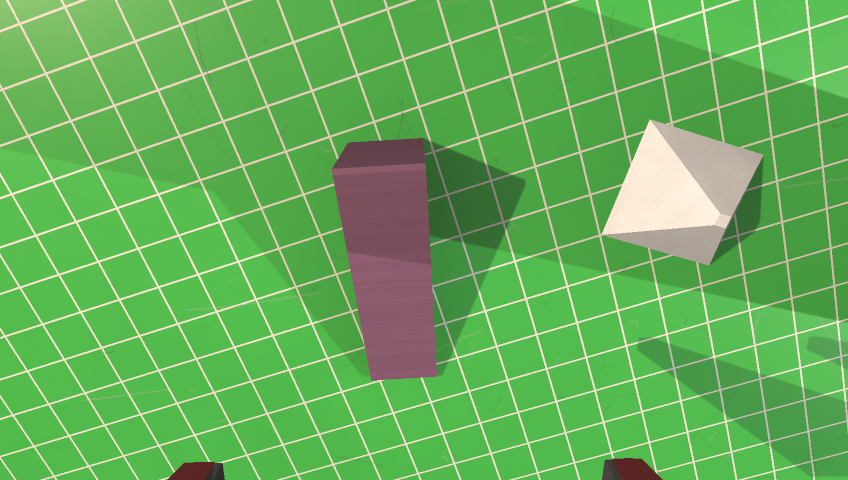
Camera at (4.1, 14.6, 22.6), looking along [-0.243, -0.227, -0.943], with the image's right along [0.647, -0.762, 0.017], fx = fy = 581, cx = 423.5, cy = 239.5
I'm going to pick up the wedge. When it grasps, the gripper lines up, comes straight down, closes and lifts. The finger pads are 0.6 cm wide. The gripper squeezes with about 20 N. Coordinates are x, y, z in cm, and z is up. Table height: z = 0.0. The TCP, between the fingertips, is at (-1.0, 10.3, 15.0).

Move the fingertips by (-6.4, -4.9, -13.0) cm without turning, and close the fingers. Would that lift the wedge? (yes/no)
no

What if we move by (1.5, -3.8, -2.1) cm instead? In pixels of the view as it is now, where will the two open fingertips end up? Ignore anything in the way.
(455, 455) and (752, 452)

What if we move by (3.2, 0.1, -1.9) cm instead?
(356, 283) and (695, 282)

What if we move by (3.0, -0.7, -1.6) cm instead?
(380, 322) and (722, 321)

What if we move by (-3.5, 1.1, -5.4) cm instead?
(175, 389) and (410, 387)

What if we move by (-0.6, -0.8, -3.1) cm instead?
(283, 411) and (563, 409)
